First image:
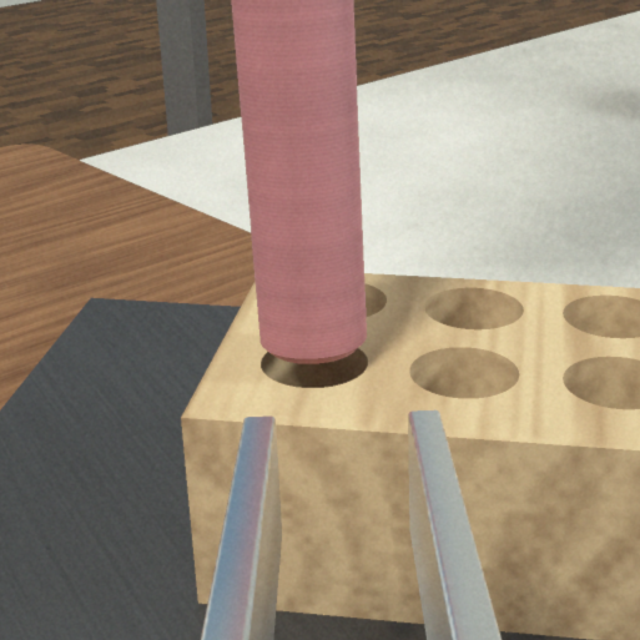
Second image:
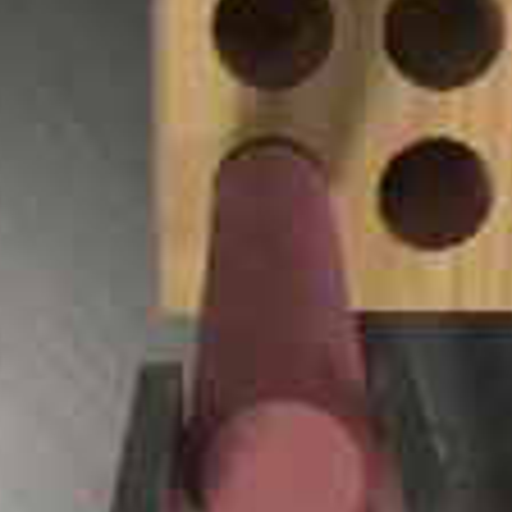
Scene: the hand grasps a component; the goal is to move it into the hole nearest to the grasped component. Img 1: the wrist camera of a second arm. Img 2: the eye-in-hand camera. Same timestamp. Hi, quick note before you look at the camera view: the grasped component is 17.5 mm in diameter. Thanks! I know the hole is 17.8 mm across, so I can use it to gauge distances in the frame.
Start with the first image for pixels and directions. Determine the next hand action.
Tilt the component's rear end 4° to the near side, pivoting on its tip. Then guide it straight in.
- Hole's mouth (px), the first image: (314, 362)
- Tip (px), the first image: (314, 346)
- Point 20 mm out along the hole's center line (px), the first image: (311, 248)
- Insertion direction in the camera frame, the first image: [0.01, 0.85, 0.52]
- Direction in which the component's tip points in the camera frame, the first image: [0.04, 0.89, 0.46]
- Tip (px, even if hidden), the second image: (271, 200)
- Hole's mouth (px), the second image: (271, 195)
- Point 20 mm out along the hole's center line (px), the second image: (278, 238)
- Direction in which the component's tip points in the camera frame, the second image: [-0.02, -0.35, 0.94]
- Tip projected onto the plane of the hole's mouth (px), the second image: (270, 194)
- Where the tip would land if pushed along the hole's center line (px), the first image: (314, 361)
